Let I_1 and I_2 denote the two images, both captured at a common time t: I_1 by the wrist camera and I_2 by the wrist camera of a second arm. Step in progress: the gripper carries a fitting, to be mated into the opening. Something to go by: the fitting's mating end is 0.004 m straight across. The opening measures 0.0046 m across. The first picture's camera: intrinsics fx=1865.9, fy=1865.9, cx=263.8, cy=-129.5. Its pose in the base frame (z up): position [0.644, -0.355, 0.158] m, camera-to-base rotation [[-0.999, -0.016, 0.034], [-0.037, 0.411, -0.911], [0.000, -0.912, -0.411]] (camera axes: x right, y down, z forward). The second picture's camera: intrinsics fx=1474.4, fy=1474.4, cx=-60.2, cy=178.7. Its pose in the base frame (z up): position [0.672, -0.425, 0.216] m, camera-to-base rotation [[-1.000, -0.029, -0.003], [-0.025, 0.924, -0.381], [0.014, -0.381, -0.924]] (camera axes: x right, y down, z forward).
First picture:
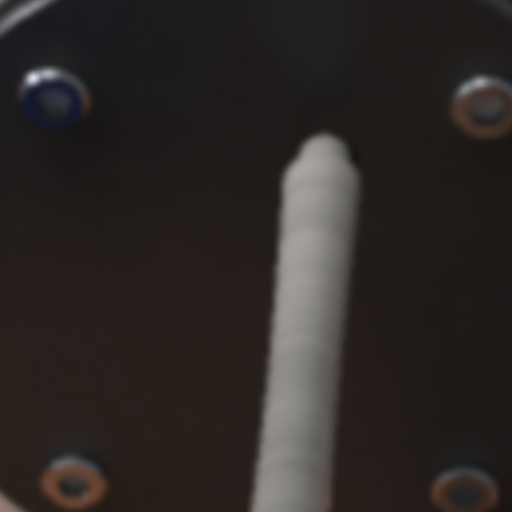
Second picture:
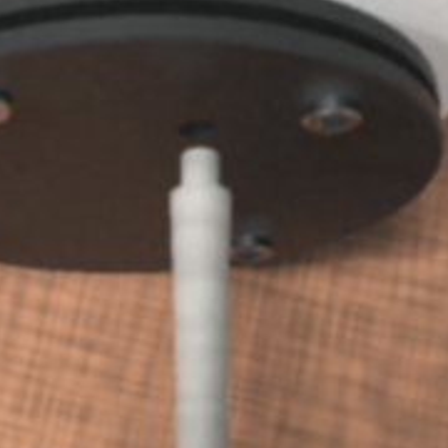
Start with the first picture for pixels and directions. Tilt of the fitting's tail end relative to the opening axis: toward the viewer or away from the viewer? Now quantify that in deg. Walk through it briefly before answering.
If it were straight, the fitting would be seen about 33° from end-on
It's seen about 32° from end-on
Its tail end leans 33 - 32 = 1° toward the viewer, so its tip points away from the viewer
So: Toward, 1°
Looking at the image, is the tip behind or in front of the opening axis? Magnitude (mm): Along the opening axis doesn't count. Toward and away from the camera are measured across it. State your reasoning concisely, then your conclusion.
The first picture: tip at [325, 155], opening at [333, 161]
The second picture: tip at [200, 156], opening at [199, 129]
Let g be the gap along the axis, d the offset away from the first picture's camera, and s the offset to the right in the first picture
s ≈ -0.7 mm
In the first picture it looks -0.5 mm out along the axis: 0.55 g + 0.84 d = -0.5
In the second picture it looks 2.8 mm out along the axis: 0.91 g + 0.4 d + 0.08 s = 2.8
Solving: g = 4.8 mm, d = -3.7 mm
So: In front, 3.7 mm
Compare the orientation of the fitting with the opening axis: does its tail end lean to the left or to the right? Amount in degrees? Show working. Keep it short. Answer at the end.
Tip at [325, 155]
30 mm back along its center line: [303, 383]
If it were straight, that would be at [322, 392]
The difference has a component of 19.0 px to the left
At about 14.34 px/mm, that's 19.0 / 14.34 = 1.3 mm
Its tail end leans asin(1.3 / 30) = 2° that way, so its tip points to the right
So: Left, 2°
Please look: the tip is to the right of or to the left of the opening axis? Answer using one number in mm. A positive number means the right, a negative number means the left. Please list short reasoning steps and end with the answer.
Tip at [325, 155], opening at [333, 161]
Gap along the axis ≈ 4.8 mm
Pushed straight in, it lands at [326, 125]
Its miss has a component of 7.8 px to the left
Scale that way ≈ 11.47 px/mm
Offset = 7.8 / 11.47 = 0.7 mm
So: -0.7
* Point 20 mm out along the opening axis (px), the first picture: [332, 303]
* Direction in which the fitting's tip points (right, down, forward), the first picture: [0.08, -0.39, 0.92]
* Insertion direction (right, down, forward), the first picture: [0.04, -0.41, 0.91]
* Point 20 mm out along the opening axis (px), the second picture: [207, 302]
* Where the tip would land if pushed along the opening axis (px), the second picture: [198, 115]
